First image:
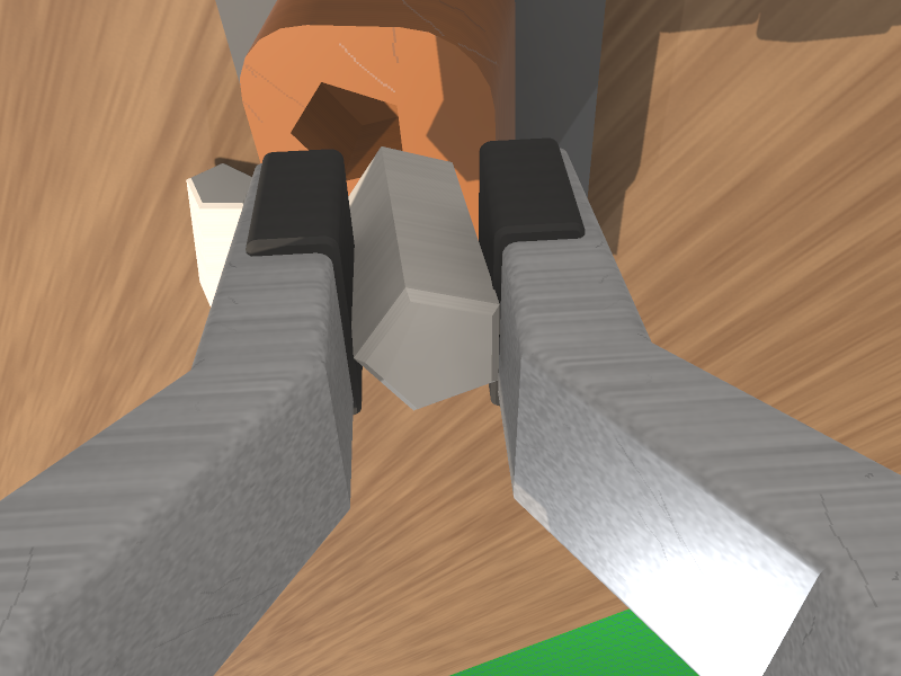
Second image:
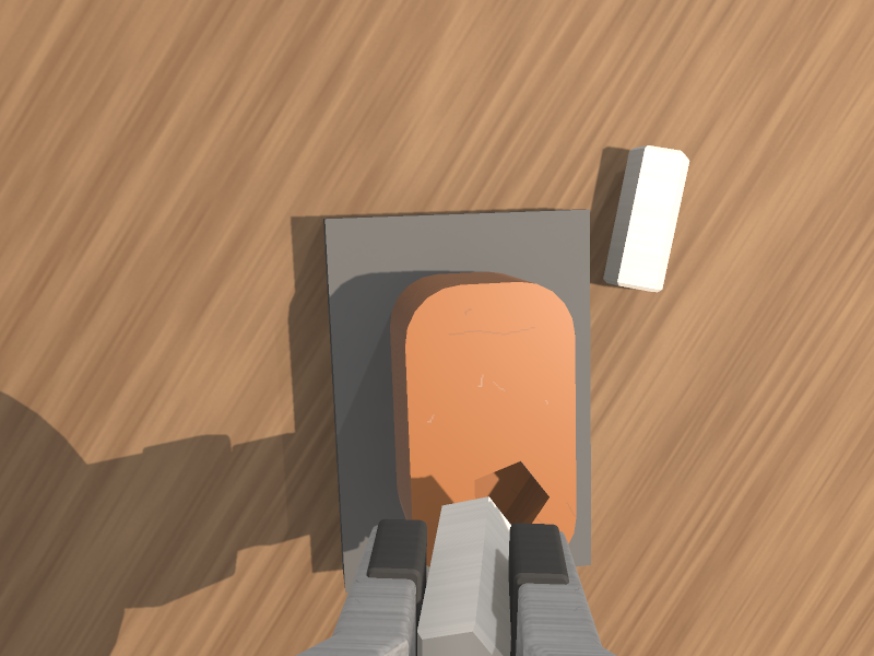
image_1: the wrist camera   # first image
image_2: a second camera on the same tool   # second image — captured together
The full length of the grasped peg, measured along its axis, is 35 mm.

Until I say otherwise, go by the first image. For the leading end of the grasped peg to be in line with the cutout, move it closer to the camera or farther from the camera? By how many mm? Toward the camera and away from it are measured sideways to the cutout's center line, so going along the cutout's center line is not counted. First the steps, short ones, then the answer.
The first image: tip at (403, 196), cutout at (351, 135)
The second image: tip at (475, 525), cutout at (508, 501)
Let g be the gap along the axis, d the offset away from the first image's camera, and s the offset to the right in the first image
s ≈ 9.3 mm
In the first image it looks 4.7 mm out along the axis: 0.64 g + 0.77 d - 0.05 s = 4.7
In the second image it looks 0.0 mm out along the axis: 0.43 g - 0.53 d - 0.73 s = 0.0
Solving: g = 11.9 mm, d = -3.2 mm
Answer: Farther, 3.2 mm
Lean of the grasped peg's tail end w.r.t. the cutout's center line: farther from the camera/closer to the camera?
Closer
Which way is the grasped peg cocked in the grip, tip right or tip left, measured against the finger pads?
Left
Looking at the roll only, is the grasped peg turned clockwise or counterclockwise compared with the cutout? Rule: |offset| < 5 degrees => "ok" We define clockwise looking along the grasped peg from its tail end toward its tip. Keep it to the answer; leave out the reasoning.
ok
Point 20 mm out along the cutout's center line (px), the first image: (315, 232)
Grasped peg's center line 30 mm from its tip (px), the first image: (430, 328)
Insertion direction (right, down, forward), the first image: [0.15, -0.77, 0.63]
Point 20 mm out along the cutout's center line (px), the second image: (536, 539)
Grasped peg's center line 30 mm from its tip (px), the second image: (460, 640)
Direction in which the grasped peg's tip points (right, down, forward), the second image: [0.12, -0.38, 0.92]
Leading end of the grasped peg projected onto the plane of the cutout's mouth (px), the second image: (463, 503)
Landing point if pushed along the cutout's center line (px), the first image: (419, 141)
